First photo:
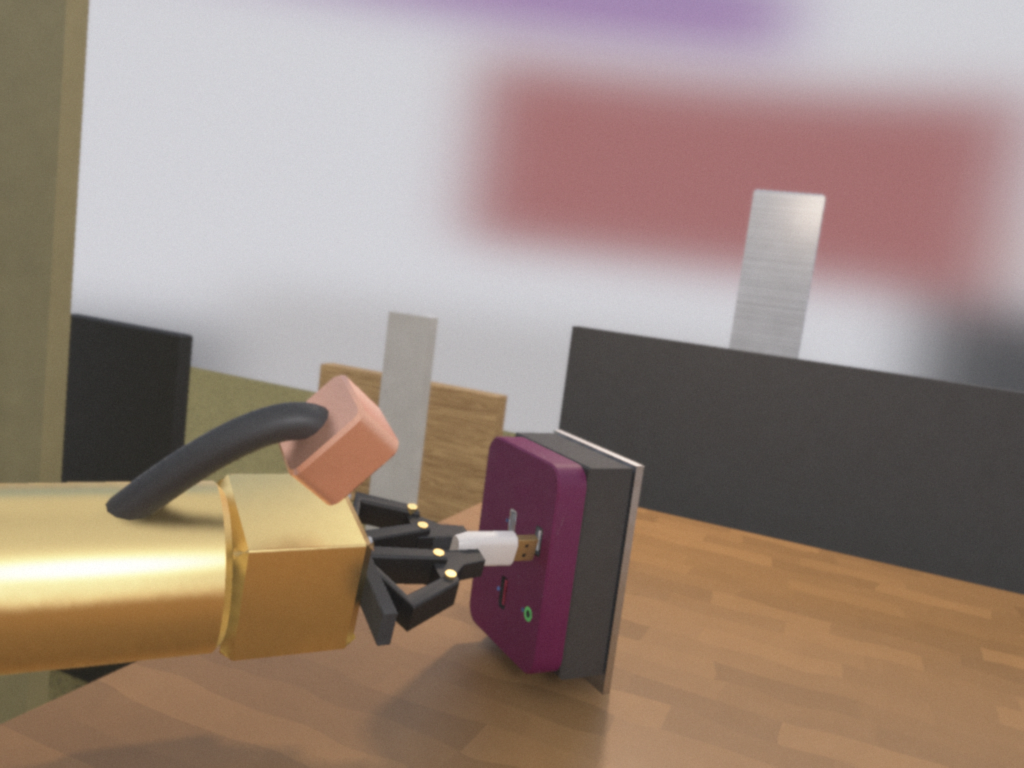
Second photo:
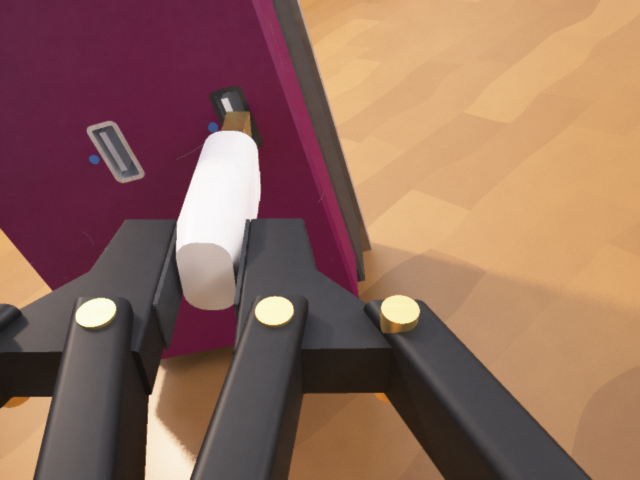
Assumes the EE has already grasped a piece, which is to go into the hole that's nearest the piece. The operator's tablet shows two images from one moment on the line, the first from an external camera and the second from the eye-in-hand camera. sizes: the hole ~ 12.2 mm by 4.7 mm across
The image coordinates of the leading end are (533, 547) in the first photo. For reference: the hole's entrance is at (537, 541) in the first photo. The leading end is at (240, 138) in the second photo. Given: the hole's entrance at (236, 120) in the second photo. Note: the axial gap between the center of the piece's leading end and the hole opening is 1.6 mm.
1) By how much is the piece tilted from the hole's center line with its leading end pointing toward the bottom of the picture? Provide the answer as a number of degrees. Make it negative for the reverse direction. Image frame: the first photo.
0.9
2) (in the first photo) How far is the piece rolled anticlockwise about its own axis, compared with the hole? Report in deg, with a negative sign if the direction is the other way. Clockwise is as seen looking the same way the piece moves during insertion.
-16.0
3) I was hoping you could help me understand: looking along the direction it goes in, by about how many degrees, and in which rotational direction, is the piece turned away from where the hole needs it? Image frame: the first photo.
16.0° clockwise
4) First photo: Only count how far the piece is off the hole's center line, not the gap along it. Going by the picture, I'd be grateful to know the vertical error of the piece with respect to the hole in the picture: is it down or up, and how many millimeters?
Down, 2.9 mm
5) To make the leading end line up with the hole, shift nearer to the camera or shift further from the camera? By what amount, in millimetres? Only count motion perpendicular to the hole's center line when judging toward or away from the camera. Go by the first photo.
Nearer, 1.3 mm
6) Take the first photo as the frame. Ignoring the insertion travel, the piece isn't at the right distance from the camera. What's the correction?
Bring it closer to the camera.
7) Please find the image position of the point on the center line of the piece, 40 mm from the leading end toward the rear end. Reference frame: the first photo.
(457, 549)
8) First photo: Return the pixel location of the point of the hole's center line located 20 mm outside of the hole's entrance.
(500, 542)
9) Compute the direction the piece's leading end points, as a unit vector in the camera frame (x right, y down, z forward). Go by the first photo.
[0.88, 0.07, 0.47]
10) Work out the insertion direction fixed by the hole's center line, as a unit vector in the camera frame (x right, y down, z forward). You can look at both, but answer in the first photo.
[0.88, 0.05, 0.47]
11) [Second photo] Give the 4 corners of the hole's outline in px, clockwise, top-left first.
(214, 96), (236, 90), (258, 143), (237, 148)
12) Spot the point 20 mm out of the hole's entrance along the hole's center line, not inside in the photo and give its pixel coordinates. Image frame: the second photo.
(224, 174)
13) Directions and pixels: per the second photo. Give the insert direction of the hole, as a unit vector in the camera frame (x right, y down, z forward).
[-0.01, -0.64, 0.77]
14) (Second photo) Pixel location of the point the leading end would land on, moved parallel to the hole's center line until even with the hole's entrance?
(241, 134)
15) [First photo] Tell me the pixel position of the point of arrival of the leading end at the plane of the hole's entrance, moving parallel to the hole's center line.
(536, 547)
